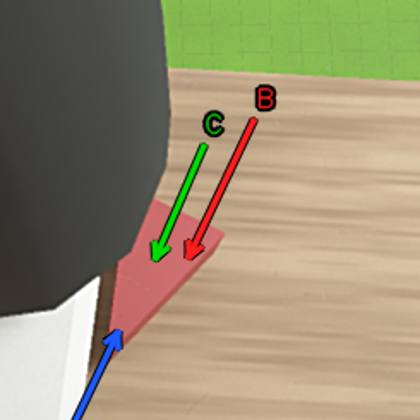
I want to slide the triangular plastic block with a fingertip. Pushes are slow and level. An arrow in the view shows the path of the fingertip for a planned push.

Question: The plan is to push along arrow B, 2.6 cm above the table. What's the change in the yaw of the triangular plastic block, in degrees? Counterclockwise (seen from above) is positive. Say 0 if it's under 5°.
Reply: -17
